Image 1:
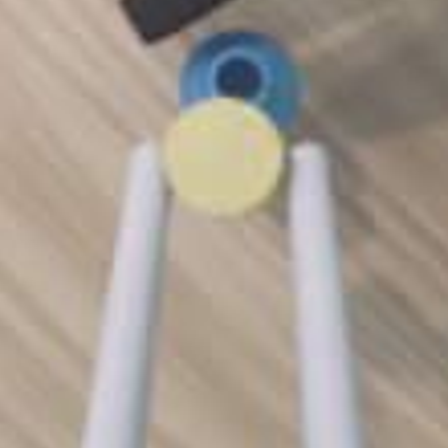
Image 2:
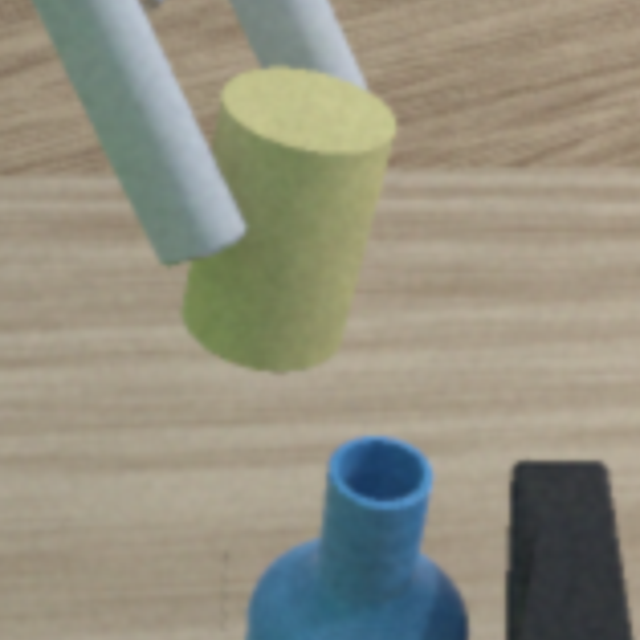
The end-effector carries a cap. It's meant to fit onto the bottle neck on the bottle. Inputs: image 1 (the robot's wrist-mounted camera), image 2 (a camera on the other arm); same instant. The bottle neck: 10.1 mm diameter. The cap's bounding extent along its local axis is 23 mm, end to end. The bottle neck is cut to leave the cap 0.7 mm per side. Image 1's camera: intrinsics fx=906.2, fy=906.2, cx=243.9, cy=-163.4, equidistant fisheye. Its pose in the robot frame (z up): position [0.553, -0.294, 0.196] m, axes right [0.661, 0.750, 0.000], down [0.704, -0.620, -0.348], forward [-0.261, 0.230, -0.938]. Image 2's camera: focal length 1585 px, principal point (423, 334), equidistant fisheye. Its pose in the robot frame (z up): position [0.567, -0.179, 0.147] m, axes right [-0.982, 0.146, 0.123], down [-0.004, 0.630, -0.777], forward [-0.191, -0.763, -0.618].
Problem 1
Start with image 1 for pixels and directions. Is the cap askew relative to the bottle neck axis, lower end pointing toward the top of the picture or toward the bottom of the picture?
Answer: down
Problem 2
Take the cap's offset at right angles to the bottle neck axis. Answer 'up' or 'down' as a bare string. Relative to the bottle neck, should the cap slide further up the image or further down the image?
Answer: up
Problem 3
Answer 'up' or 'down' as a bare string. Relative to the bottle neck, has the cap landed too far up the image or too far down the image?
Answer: down
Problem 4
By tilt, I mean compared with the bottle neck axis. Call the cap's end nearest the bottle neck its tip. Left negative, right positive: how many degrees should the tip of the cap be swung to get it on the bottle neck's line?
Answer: -7°
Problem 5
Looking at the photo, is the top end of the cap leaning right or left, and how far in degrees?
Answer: Left, 7°
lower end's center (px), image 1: (244, 164)
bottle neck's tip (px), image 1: (239, 78)
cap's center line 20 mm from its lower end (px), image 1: (225, 157)
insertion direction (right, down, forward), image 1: [0.00, 0.35, 0.94]
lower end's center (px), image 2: (261, 324)
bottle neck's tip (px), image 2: (380, 470)
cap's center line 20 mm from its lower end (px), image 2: (303, 138)
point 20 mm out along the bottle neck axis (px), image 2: (405, 304)
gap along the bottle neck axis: 10.6 mm
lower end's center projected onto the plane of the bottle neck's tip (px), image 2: (255, 408)
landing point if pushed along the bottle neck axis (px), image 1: (244, 164)
